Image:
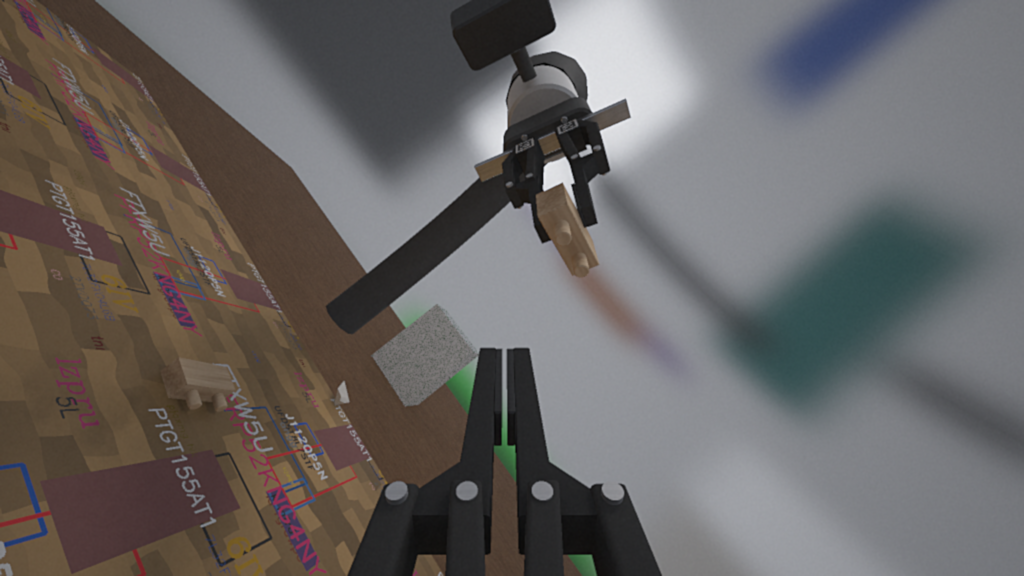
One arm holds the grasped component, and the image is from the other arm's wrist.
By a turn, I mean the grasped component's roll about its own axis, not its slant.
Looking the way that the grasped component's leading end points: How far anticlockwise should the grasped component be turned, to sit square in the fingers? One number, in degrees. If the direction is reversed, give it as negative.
5

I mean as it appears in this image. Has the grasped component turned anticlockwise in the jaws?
yes

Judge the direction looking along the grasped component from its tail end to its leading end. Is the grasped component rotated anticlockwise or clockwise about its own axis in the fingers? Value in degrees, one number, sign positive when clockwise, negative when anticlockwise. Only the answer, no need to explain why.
5
